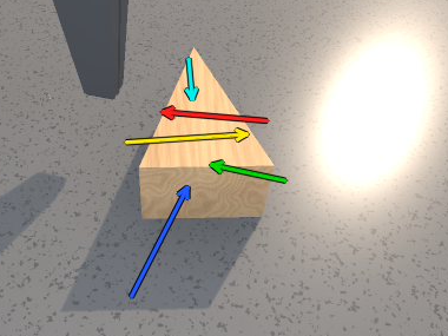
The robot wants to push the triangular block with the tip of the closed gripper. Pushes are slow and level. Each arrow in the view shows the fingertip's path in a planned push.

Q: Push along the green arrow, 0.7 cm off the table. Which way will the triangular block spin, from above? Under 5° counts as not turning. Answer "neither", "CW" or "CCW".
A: CW
